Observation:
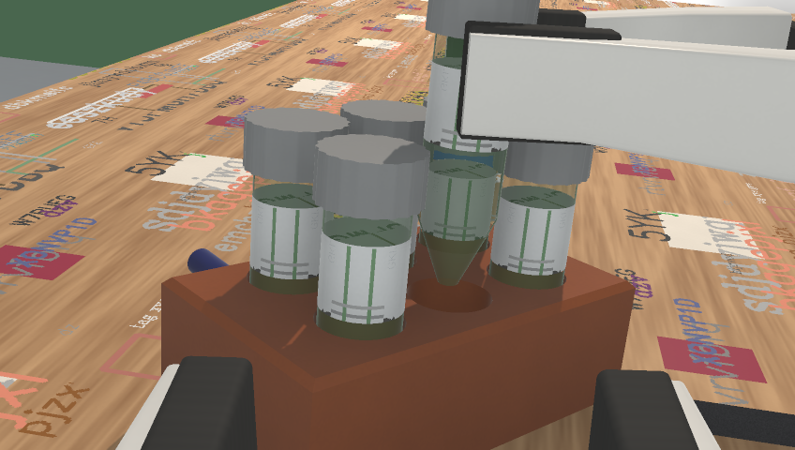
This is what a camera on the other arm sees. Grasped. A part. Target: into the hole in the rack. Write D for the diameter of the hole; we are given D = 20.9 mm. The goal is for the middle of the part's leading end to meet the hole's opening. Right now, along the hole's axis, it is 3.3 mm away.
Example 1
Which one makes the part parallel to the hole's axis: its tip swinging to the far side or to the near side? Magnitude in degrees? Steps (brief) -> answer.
Tip at [447, 282]
50 mm back along its center line: [474, 75]
If it were straight, that would be at [470, 75]
The difference has a component of 0.5 px to the far side
At about 0.76 px/mm, that's 0.5 / 0.76 = 0.7 mm
Its tail end leans asin(0.7 / 50) = 1° that way, so its tip points to the near side
So: 1° to the far side

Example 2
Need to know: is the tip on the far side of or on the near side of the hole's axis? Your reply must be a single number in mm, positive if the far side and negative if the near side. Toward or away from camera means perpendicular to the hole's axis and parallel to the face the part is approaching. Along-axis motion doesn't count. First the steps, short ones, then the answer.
Tip at [447, 282], hole at [449, 294]
Gap along the axis ≈ 3.3 mm
Pushed straight in, it lands at [446, 294]
Its miss has a component of 0.4 px to the near side
Scale that way ≈ 1.61 px/mm
Offset = 0.4 / 1.61 = 0.2 mm
So: -0.2

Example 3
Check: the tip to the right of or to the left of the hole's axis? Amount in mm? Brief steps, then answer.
Tip at [447, 282], hole at [449, 294]
Gap along the axis ≈ 3.3 mm
Pushed straight in, it lands at [446, 294]
Its miss has a component of 3.2 px left
Scale that way ≈ 4.14 px/mm
Offset = 3.2 / 4.14 = 0.8 mm
So: 0.8 mm left

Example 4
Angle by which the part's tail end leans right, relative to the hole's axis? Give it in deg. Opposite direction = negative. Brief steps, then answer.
Tip at [447, 282]
50 mm back along its center line: [474, 75]
If it were straight, that would be at [470, 75]
The difference has a component of 3.9 px right
At about 4.47 px/mm, that's 3.9 / 4.47 = 0.9 mm
Its tail end leans asin(0.9 / 50) = 1° that way, so its tip points left
So: 1
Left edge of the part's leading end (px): [437, 280]
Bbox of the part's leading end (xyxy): [437, 278, 457, 285]
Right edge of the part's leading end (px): [457, 283]
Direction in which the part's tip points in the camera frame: [-0.10, 0.94, 0.31]
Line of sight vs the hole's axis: 67°
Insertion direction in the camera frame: [-0.08, 0.94, 0.33]
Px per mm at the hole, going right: 4.1
